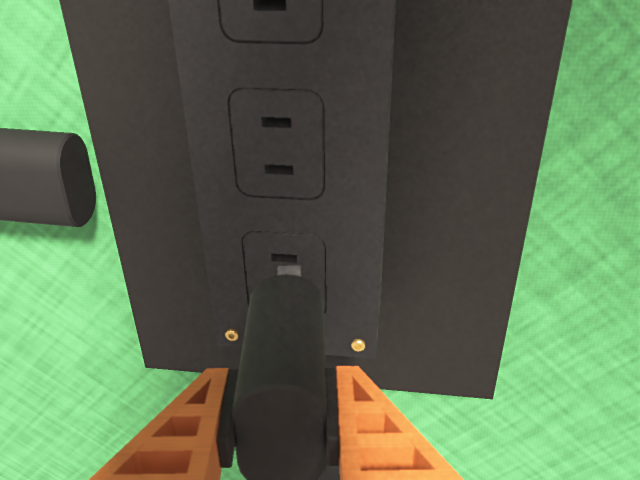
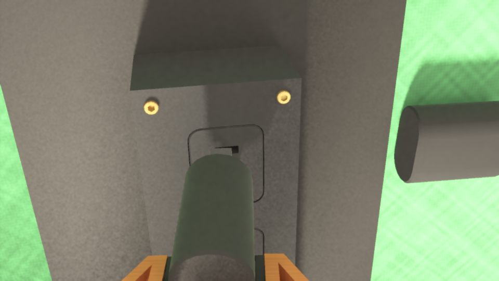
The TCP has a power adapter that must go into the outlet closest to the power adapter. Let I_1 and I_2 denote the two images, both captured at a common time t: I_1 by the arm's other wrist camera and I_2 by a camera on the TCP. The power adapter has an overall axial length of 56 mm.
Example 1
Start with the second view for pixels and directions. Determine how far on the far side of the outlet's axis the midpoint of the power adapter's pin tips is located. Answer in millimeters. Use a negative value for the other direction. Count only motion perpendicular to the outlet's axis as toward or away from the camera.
-1.9
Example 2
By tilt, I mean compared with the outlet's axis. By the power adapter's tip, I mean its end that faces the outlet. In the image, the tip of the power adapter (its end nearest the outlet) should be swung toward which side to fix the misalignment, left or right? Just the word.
left
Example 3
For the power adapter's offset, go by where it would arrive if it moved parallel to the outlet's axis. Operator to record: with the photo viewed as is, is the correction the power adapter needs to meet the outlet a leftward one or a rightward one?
Rightward
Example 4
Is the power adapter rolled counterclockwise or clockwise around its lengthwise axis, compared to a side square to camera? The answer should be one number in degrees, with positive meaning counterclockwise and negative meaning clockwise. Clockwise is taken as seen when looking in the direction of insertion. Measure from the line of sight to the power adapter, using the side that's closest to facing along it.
5
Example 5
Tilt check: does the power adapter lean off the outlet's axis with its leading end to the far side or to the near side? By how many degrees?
0°
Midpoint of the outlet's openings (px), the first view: (285, 276)
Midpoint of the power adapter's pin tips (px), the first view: (290, 285)
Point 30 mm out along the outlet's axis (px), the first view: (262, 347)
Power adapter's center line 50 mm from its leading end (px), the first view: (282, 421)
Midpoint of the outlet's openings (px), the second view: (227, 167)
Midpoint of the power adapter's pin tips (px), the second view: (222, 166)
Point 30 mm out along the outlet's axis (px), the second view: (240, 225)
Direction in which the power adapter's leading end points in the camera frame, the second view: [-0.01, -0.51, 0.86]
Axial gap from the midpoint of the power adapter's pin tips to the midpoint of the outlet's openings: 2.0 mm
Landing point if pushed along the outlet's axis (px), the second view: (221, 163)
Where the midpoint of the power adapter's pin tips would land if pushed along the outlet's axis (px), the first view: (291, 281)
